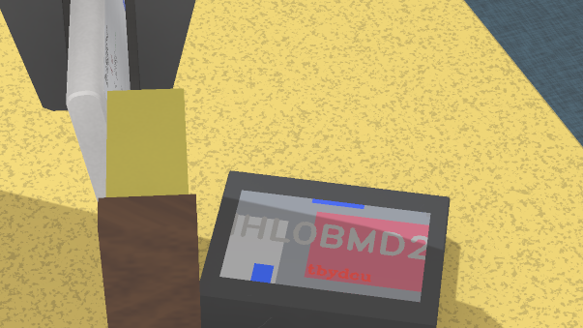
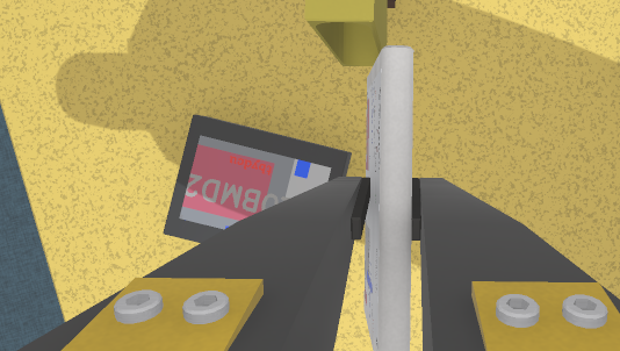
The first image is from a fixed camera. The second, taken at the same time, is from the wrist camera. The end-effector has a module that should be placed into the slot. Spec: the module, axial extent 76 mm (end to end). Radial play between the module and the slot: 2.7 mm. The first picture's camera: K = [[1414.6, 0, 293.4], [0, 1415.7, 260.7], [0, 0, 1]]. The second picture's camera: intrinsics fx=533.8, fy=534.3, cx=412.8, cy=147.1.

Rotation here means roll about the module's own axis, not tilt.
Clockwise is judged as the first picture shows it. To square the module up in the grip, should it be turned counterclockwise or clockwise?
clockwise
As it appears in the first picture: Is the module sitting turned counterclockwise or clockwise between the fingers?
counterclockwise
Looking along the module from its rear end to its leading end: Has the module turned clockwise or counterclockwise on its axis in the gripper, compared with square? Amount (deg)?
clockwise, 8.6°
